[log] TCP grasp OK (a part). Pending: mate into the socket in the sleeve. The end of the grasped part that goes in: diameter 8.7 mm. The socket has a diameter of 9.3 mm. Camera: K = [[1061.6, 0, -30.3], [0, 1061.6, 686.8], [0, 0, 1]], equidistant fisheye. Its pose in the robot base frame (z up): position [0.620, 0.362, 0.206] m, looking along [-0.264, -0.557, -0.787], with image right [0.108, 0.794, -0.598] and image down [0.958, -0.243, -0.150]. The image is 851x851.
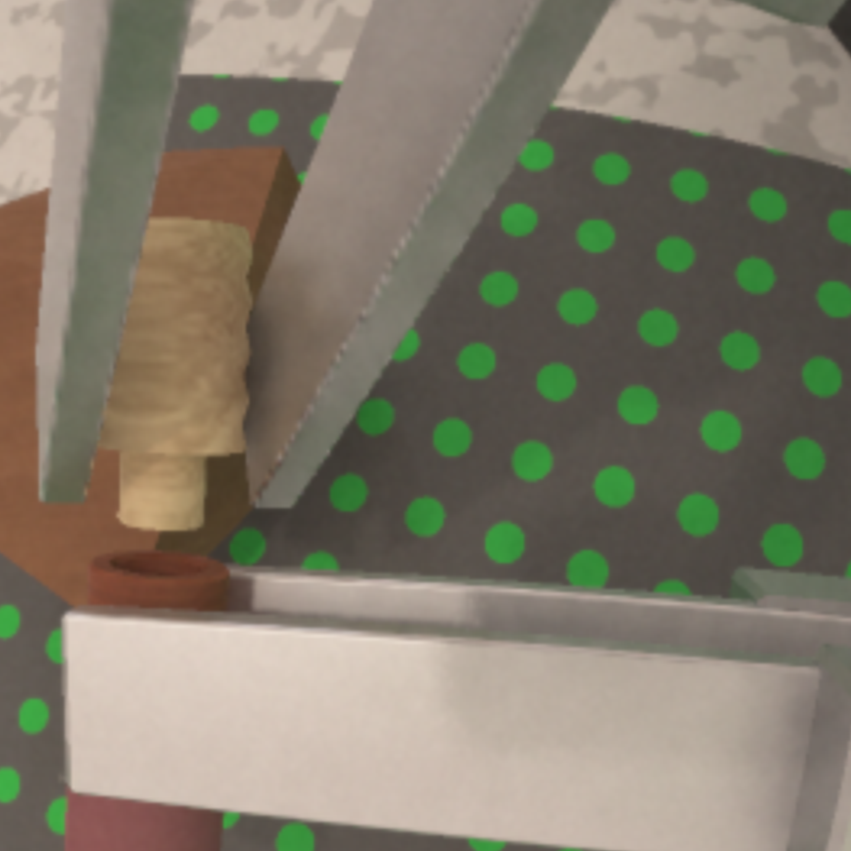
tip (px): [161, 523]
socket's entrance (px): [159, 564]
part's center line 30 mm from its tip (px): [167, 228]
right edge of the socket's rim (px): [204, 566]
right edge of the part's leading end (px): [201, 525]
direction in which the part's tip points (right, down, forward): [0.00, 0.95, 0.33]
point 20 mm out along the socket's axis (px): [165, 366]
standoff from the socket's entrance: 3.9 mm
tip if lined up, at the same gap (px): [160, 526]
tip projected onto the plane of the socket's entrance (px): [159, 559]
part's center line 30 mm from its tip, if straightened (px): [167, 228]
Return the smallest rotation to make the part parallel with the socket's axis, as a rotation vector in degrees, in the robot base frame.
[0, 0, 0]
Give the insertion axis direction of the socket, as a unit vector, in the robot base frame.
[0.82, -0.41, -0.40]
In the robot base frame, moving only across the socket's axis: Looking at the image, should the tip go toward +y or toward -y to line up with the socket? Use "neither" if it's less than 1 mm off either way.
neither
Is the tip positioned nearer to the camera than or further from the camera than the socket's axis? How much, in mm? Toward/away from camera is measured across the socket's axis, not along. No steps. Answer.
further, 2.1 mm
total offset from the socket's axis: 2.1 mm
